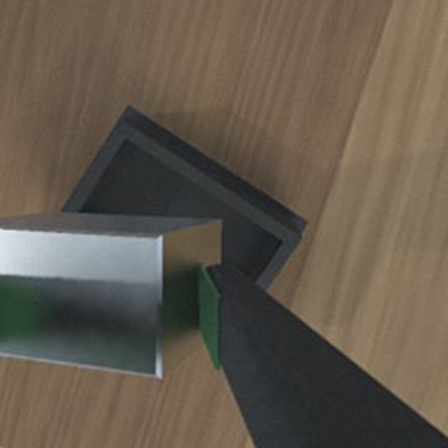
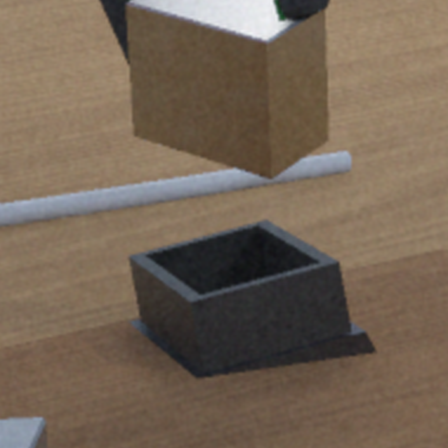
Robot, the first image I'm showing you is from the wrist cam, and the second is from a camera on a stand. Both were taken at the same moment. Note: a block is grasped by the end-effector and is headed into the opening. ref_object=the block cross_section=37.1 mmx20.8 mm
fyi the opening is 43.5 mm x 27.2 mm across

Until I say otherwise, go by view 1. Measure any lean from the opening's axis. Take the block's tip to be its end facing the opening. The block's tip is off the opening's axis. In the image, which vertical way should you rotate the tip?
Up
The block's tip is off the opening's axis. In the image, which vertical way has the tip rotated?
Down
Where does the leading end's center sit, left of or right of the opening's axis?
left
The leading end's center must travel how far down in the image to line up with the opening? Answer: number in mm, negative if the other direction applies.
-1
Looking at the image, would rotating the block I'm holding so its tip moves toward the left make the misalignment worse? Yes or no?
No
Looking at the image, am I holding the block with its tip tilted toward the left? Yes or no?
No
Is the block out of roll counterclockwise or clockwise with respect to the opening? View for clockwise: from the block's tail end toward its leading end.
counterclockwise
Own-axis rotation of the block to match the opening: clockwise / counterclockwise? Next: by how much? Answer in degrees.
34° clockwise
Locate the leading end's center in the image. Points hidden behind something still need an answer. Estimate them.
(131, 268)
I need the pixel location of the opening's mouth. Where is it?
(172, 237)
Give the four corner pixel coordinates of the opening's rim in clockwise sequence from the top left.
(125, 137), (283, 241), (218, 336), (64, 232)
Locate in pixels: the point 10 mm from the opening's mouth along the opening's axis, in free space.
(168, 246)
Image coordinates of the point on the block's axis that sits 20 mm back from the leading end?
(84, 283)
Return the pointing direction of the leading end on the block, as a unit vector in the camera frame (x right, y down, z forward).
[0.40, 0.05, 0.91]
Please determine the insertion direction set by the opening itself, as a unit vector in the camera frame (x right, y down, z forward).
[0.15, -0.06, 0.99]
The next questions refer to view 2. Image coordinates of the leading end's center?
(230, 140)
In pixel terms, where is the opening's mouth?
(230, 258)
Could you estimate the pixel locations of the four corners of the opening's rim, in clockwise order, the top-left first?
(144, 255), (258, 225), (321, 262), (200, 295)
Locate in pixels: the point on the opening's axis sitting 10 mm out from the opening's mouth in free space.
(222, 214)
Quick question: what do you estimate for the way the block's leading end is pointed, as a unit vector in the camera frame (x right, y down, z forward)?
[0.03, 0.94, 0.33]
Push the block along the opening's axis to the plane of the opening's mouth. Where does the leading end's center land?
(252, 258)
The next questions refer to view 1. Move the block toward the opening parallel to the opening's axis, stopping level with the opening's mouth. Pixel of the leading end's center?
(146, 238)
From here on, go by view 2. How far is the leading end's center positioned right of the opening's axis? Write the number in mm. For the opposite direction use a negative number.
5
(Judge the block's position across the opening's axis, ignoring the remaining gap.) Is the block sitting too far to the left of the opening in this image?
No
